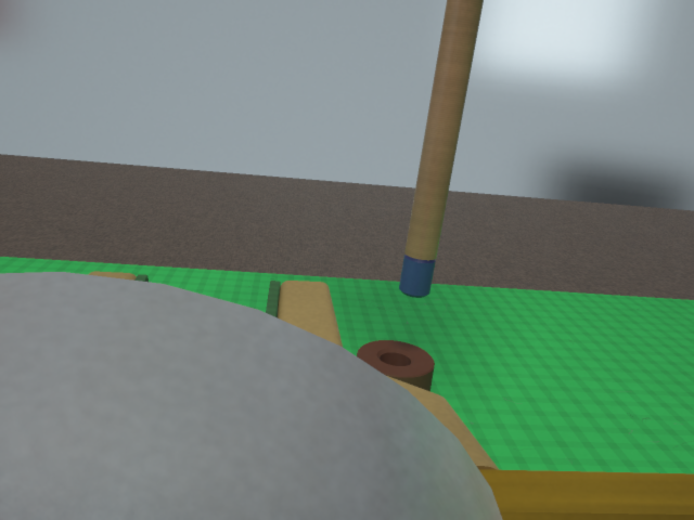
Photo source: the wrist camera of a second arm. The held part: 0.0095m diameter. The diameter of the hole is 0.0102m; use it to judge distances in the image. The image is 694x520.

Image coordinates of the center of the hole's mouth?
(395, 356)
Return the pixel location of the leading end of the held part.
(413, 293)
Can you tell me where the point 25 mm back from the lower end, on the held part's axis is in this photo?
(427, 213)
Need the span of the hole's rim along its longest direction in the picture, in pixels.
32
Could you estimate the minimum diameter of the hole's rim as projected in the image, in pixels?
14
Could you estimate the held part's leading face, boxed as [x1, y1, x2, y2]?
[401, 288, 426, 297]
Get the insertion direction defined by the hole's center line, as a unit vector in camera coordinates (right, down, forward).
[-0.10, 0.95, 0.31]
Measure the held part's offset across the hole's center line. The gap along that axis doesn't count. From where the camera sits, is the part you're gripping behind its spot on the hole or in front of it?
In front
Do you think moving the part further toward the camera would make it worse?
Yes
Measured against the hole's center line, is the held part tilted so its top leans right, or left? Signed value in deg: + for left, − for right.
-2
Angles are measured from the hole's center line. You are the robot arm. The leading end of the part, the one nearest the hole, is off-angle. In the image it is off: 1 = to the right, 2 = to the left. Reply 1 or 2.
2
